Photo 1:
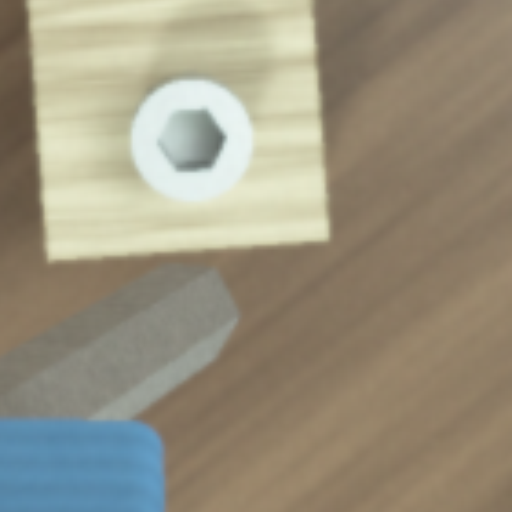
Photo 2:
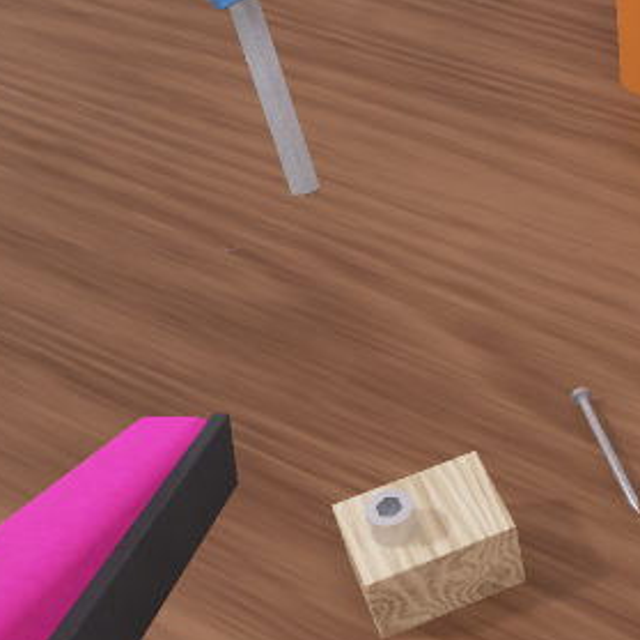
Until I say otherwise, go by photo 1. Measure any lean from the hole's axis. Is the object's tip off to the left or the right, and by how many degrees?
The right, 20°

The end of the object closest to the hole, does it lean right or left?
It leans right.

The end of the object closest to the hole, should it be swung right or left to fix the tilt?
It should be swung left.

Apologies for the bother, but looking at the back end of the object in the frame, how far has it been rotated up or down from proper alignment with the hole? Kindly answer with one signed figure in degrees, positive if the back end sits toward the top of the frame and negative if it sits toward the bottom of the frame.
-2°

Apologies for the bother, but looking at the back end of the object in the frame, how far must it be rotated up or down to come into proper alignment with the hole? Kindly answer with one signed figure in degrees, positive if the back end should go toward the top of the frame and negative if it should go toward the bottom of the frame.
+2°

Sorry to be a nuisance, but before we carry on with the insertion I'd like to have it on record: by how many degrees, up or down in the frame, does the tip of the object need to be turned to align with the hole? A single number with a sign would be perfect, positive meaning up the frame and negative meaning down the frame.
-2°

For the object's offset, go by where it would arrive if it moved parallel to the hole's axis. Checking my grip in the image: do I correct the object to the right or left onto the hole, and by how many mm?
Right, 2.2 mm

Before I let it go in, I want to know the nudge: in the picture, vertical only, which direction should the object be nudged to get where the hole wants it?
Down
